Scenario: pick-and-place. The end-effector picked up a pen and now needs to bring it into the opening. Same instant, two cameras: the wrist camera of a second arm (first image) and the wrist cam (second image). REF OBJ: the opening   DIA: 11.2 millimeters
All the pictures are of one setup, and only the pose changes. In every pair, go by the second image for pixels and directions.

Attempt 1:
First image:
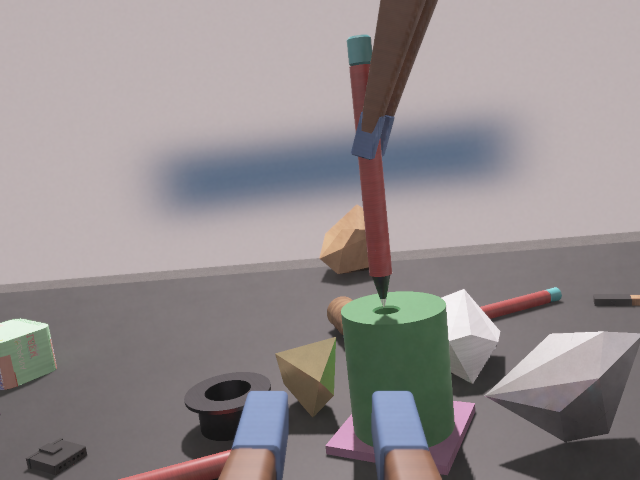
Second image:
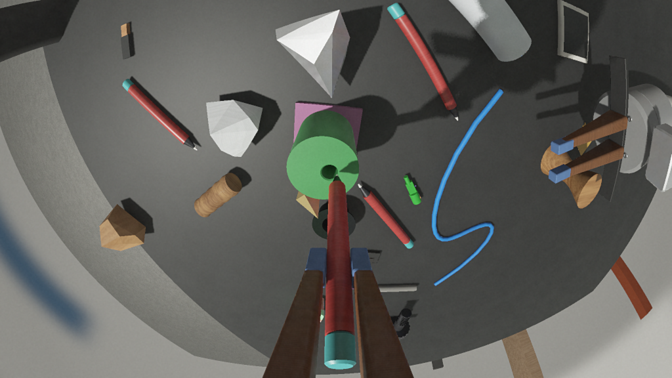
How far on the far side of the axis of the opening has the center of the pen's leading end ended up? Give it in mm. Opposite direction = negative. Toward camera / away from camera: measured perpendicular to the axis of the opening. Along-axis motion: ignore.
0
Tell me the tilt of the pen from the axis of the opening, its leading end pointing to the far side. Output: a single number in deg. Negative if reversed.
0
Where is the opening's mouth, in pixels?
(329, 172)
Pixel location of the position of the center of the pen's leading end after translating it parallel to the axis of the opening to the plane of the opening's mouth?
(336, 172)
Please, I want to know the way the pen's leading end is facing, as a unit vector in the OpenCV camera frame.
[-0.01, -0.55, 0.84]

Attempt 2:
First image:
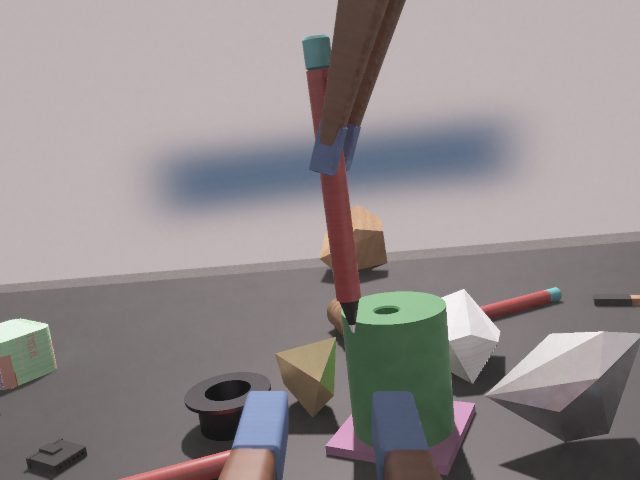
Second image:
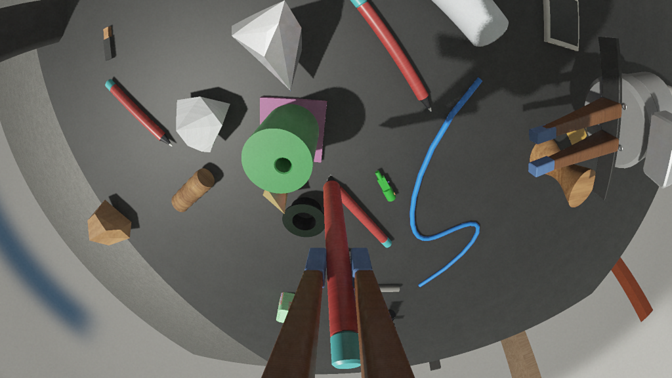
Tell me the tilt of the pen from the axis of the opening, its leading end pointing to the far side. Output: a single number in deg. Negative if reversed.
1
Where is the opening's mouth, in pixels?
(283, 165)
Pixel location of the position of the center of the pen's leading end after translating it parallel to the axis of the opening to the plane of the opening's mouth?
(330, 174)
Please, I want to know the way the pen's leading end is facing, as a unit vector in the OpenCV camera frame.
[-0.06, -0.55, 0.83]
